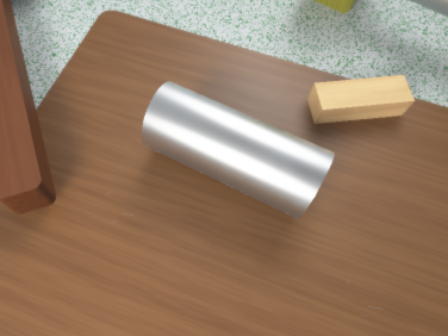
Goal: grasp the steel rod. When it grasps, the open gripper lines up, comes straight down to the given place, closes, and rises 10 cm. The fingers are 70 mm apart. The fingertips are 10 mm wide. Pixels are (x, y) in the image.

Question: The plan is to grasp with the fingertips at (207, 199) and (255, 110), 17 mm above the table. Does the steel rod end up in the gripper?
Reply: Yes.
